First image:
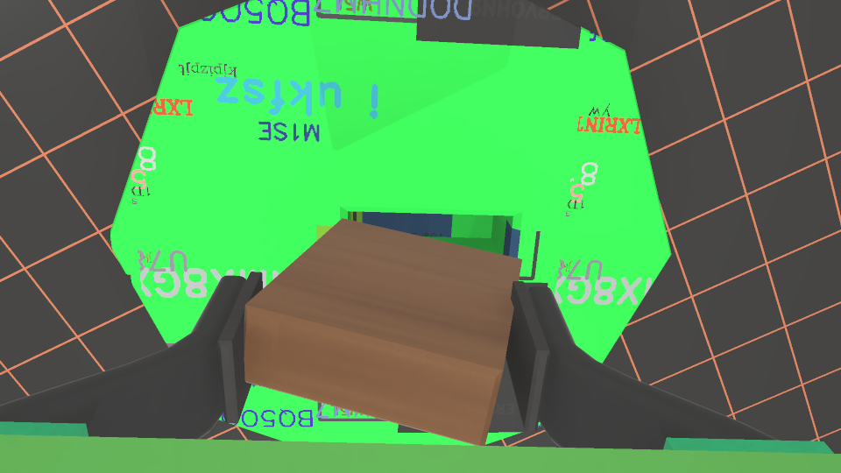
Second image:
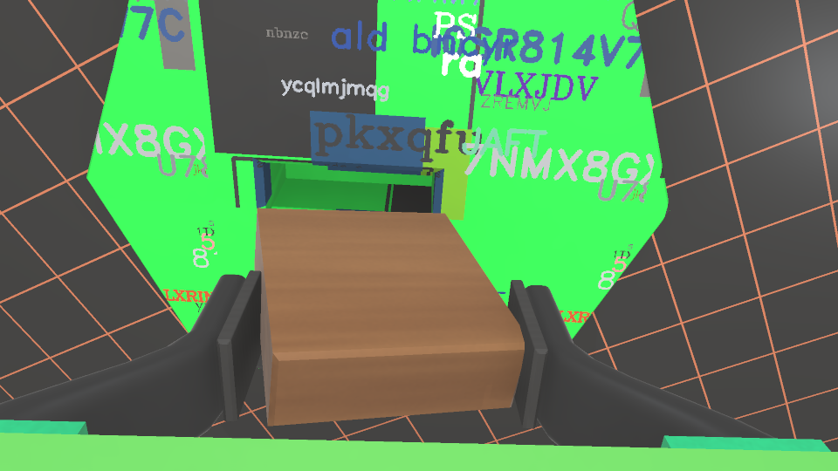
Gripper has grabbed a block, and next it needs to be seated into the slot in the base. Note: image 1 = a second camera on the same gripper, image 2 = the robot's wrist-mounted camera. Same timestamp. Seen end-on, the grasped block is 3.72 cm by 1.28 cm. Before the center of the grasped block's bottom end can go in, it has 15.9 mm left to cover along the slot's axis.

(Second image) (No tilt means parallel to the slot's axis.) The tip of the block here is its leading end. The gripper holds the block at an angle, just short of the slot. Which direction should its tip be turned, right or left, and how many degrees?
Right, 16 degrees
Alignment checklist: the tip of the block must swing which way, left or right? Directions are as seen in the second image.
right
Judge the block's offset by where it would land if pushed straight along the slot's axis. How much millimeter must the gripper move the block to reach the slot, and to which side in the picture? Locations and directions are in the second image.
2.4 mm to the left
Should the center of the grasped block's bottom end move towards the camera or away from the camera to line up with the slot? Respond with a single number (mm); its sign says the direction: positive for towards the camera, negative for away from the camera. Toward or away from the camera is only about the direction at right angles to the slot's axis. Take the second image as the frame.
0.5
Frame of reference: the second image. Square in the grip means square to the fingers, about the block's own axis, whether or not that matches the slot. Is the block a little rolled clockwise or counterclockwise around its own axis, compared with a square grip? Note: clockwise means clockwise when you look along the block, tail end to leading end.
clockwise
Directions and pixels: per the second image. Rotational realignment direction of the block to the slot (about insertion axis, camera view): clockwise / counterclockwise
counterclockwise
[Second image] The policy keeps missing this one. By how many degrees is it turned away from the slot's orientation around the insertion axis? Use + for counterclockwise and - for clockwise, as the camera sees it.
-6°
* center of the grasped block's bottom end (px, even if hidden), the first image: (426, 266)
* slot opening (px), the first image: (430, 244)
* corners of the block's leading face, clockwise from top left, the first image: (346, 221), (518, 260), (506, 311), (340, 271)
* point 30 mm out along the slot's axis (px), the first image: (444, 300)
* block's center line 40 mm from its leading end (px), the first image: (370, 365)
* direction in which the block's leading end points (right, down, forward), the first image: [0.21, -0.32, 0.92]
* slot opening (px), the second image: (348, 198)
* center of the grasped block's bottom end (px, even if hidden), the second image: (351, 237)
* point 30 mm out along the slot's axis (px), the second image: (329, 270)
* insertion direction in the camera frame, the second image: [0.01, -0.48, 0.88]
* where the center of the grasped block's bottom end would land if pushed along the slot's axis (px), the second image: (358, 203)
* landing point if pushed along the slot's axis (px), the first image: (420, 239)
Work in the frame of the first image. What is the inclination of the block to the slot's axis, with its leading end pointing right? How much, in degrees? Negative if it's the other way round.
16
